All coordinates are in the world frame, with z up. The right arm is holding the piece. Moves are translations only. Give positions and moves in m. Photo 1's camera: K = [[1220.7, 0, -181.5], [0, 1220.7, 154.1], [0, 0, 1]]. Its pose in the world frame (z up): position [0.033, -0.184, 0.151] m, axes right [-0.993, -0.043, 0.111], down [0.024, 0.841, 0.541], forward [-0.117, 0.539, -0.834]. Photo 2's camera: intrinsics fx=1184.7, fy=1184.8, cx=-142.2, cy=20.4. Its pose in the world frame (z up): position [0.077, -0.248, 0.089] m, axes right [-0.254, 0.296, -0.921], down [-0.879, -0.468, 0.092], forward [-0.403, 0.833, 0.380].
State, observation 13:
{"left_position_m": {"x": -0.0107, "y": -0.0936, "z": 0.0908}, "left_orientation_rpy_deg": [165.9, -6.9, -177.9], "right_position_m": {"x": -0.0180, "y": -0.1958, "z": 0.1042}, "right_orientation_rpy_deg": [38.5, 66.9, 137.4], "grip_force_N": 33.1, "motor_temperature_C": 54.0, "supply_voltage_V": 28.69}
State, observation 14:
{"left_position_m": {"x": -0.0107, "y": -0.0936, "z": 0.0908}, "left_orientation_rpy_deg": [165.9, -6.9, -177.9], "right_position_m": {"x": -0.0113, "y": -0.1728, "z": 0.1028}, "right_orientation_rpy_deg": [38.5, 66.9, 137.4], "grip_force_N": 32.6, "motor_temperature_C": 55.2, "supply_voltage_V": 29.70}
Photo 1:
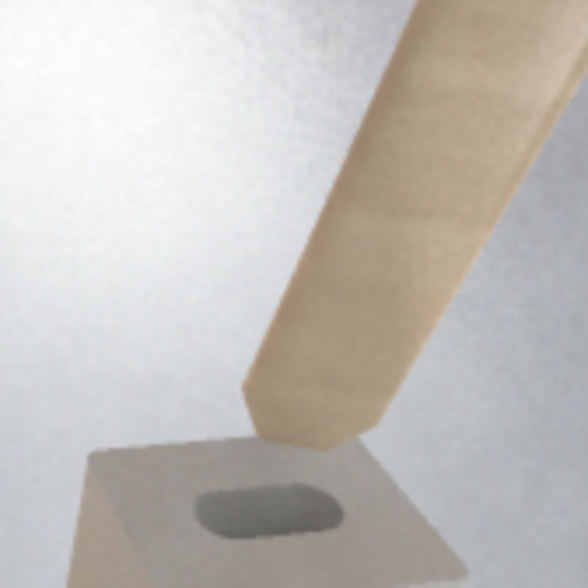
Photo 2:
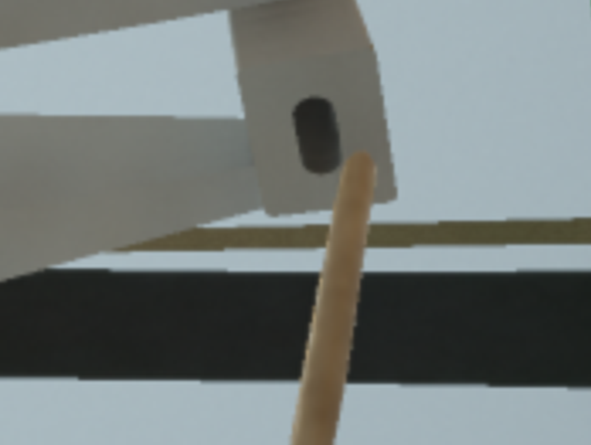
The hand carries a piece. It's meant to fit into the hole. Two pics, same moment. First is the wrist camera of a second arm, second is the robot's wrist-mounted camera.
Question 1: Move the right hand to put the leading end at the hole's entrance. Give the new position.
{"x": -0.0082, "y": -0.1695, "z": 0.1070}

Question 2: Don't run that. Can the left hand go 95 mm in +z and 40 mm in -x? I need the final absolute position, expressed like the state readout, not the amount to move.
{"x": -0.0507, "y": -0.0936, "z": 0.1858}
